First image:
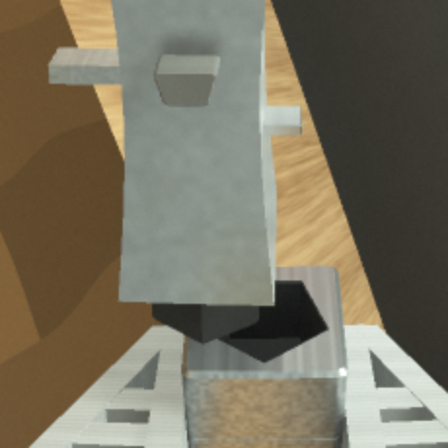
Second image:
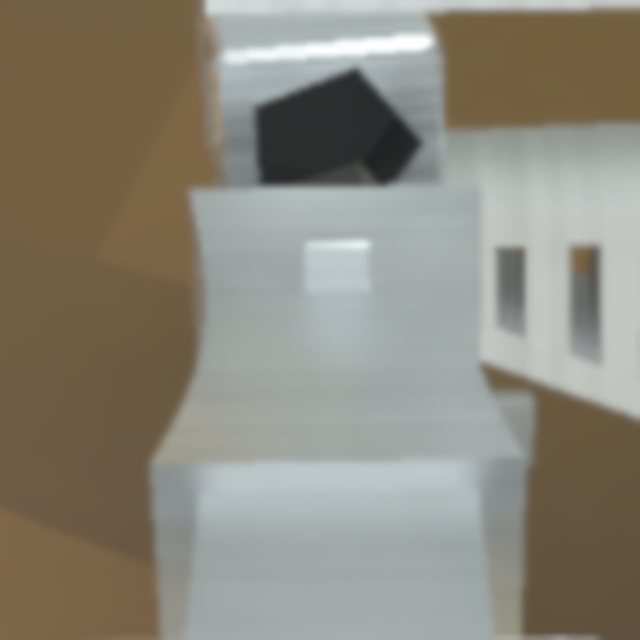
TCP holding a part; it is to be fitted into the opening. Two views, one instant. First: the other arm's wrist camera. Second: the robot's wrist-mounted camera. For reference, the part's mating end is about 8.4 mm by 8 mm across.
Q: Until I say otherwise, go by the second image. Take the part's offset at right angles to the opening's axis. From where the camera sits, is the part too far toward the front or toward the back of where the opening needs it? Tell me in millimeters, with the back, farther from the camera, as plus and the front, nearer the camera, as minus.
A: +4.5 mm
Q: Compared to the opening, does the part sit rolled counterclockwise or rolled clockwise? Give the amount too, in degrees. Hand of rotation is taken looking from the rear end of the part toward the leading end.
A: clockwise, 1°
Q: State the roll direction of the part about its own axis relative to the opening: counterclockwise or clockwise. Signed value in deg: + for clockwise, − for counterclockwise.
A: +1
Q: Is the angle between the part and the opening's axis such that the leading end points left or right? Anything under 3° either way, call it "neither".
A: right
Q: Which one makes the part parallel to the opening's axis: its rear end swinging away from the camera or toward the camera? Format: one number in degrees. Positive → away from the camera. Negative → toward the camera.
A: +1
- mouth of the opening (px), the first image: (264, 315)
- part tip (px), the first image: (206, 311)
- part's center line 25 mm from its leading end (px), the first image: (198, 16)
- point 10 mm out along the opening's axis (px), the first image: (264, 218)
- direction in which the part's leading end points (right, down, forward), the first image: [0.00, 0.94, 0.35]
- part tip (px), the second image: (337, 226)
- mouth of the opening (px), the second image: (331, 151)
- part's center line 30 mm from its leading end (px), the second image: (339, 496)
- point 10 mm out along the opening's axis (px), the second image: (351, 223)
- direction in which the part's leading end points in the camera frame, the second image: [0.02, -0.29, 0.96]
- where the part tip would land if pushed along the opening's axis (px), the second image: (336, 223)
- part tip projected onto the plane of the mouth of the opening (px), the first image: (207, 316)
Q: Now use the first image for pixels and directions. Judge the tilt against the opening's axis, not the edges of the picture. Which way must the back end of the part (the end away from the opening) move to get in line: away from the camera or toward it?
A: Toward it
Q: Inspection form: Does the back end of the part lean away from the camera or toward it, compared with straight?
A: The back end leans 6° away from the camera.
